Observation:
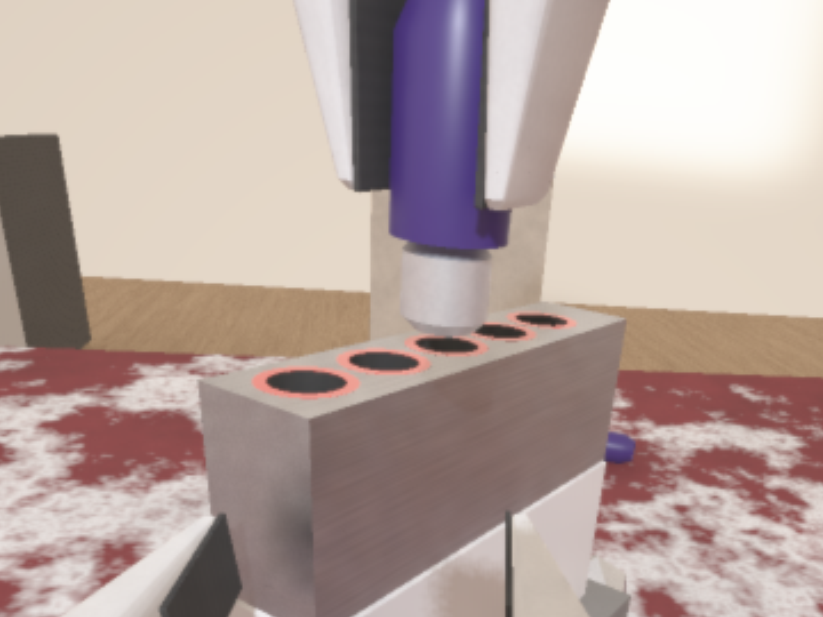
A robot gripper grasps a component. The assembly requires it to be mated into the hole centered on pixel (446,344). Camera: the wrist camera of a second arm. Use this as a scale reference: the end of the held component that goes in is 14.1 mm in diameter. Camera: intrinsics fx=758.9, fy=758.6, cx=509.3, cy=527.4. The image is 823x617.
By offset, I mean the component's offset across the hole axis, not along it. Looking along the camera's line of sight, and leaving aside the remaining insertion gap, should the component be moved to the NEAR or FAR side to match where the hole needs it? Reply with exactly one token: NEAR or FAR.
FAR

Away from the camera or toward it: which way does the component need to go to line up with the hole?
away

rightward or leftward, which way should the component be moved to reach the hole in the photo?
rightward
